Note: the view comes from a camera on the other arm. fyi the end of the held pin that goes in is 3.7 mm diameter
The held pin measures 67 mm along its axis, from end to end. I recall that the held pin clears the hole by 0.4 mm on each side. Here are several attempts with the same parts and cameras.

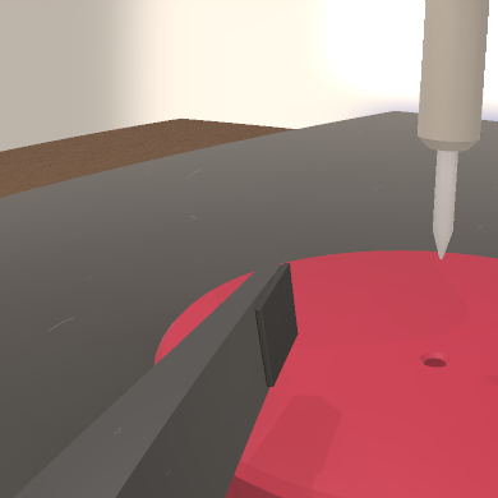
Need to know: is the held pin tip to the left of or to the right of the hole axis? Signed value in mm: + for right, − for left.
0.0
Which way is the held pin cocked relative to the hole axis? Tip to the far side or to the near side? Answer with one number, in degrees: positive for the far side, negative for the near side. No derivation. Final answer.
0
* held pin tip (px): (441, 258)

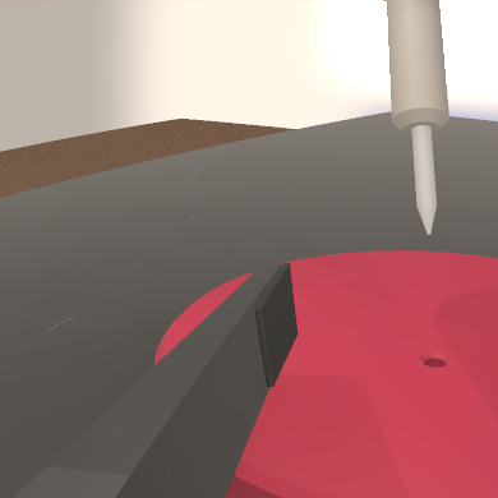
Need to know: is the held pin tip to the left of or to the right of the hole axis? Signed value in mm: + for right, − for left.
-2.5
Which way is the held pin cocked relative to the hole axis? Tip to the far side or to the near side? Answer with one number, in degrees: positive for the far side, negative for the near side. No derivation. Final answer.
-29
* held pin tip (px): (429, 234)

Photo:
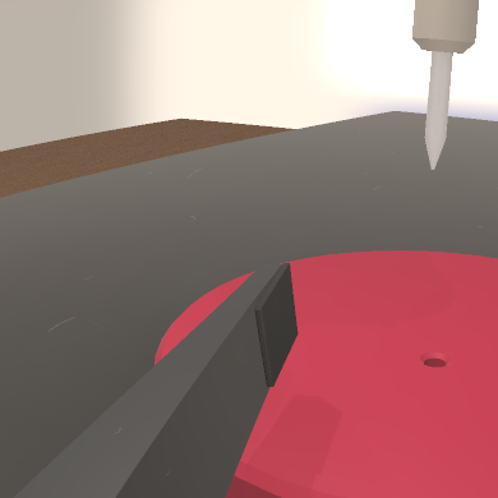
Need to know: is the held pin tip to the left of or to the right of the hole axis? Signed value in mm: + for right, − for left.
-2.5
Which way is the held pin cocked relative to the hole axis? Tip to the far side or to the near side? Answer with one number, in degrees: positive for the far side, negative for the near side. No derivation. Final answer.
-1
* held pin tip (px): (432, 169)

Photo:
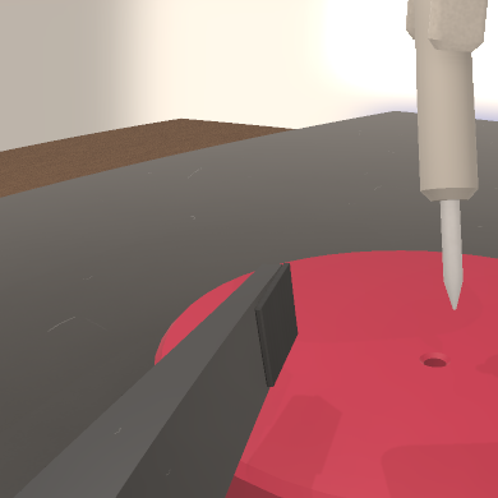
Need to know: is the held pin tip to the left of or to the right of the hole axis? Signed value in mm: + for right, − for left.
3.2
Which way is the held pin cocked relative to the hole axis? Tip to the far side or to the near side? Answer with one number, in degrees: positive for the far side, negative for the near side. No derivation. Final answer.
-17
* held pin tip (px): (454, 309)

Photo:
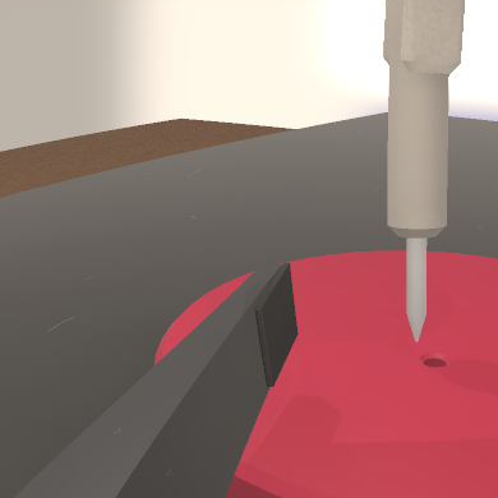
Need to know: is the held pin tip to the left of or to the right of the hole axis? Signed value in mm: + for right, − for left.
-3.8
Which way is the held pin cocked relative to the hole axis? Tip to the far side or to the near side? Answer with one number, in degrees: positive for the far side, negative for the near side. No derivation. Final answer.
-8
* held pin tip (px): (416, 341)

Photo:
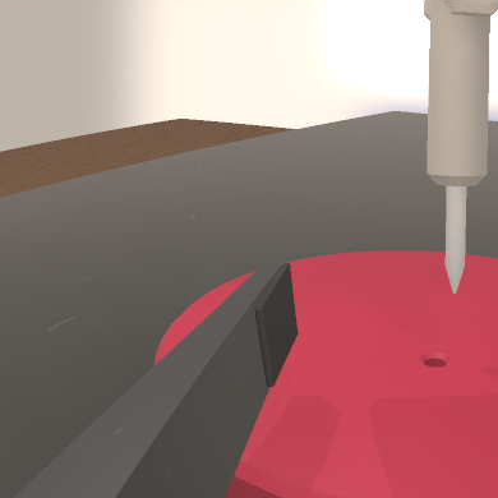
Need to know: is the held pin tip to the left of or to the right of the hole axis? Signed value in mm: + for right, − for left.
2.9
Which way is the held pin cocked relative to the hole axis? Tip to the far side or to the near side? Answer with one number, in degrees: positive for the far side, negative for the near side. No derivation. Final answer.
-7
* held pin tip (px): (454, 293)

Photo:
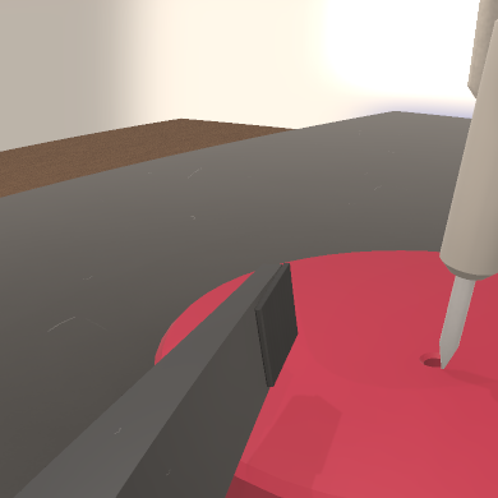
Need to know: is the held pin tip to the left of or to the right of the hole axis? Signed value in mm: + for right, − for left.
1.6
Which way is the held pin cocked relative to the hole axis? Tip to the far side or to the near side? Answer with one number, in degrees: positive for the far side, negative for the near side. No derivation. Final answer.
3
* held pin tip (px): (442, 368)

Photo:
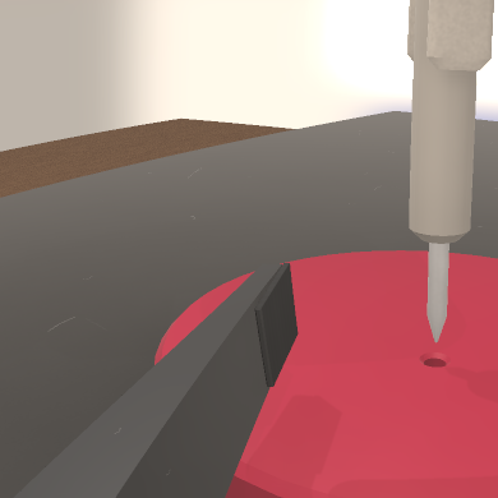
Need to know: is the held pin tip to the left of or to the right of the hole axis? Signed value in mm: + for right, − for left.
0.0
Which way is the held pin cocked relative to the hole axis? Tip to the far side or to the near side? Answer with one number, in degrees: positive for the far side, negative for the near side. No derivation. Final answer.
-1
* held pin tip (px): (436, 341)
